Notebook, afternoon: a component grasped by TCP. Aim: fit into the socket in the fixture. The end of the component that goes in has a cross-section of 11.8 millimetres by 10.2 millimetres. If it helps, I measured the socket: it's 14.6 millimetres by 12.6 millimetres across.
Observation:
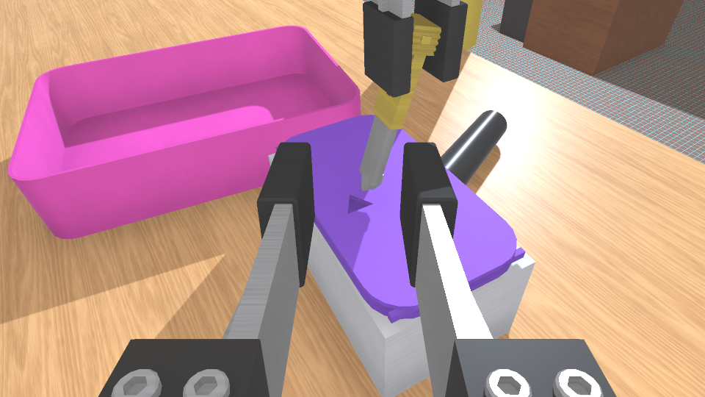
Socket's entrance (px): (356, 203)
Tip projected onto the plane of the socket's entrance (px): (366, 198)
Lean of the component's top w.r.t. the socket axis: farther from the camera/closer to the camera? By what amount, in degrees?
Farther, 4.8 degrees
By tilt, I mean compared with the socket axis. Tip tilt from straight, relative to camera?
4.8° toward the camera.
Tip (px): (366, 187)
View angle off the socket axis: 47.1 degrees
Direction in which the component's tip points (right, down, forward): [-0.23, 0.77, 0.59]
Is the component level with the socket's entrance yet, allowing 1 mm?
No
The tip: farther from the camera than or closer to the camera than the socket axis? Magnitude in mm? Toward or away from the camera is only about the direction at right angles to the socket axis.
Farther, 4 mm
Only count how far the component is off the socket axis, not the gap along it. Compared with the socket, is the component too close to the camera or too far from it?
Too far
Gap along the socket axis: 8 mm
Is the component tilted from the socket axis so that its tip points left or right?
Left
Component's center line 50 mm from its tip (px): (394, 96)
